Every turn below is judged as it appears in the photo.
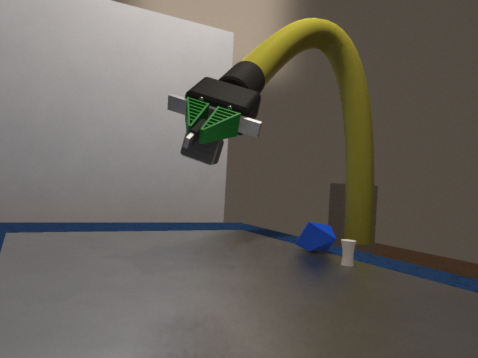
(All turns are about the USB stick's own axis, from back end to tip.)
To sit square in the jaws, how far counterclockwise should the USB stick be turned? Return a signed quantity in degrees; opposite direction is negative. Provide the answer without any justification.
+9.7
